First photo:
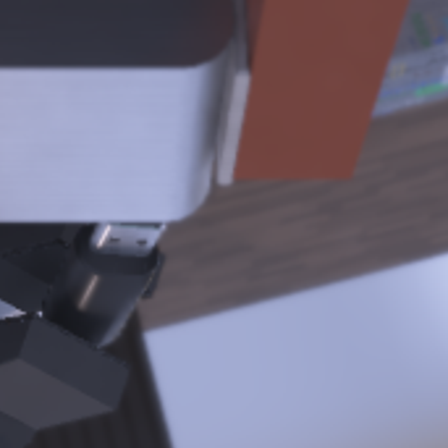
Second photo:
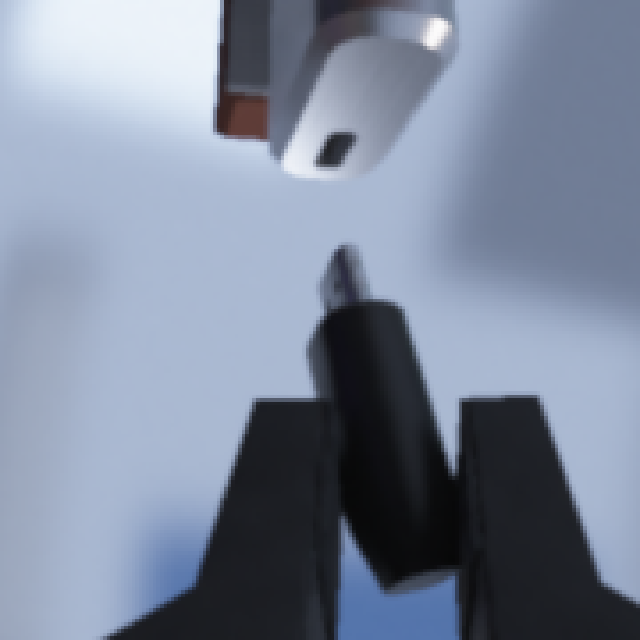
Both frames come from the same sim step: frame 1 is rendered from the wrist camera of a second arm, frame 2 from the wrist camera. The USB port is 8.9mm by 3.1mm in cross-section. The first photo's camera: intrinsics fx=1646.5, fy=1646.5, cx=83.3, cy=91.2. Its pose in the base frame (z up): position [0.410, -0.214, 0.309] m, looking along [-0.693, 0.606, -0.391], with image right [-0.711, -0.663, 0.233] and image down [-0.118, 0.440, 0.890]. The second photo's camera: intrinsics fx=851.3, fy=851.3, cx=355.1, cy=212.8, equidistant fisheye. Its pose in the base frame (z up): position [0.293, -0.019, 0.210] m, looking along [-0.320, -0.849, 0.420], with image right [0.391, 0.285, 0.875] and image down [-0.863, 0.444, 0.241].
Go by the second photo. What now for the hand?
Swing the grasped USB connector's tail end 11 degrees left and 13 degrees away from the camera, pivoting on its tip. Roll it 3 degrees counterclockwise, as seen from its tail end. Then guide it straight in.

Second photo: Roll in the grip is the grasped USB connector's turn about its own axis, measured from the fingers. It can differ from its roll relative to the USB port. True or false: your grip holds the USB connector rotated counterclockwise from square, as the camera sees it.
False

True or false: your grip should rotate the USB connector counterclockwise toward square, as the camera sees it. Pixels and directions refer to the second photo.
True
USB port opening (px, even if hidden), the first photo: [137, 175]
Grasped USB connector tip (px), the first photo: [134, 218]
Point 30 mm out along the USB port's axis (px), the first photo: [131, 273]
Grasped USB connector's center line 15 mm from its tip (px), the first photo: [102, 278]
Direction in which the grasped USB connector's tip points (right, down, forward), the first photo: [0.26, -0.58, -0.77]
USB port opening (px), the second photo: [334, 151]
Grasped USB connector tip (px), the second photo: [337, 266]
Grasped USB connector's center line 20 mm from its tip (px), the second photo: [388, 459]
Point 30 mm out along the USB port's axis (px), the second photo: [341, 448]
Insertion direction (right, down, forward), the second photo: [-0.03, -0.92, 0.38]
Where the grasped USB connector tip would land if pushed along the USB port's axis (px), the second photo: [334, 151]
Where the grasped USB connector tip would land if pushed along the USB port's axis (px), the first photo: [137, 175]

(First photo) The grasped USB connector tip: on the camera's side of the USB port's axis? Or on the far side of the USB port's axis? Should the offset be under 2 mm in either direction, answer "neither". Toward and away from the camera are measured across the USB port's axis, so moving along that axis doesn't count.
neither
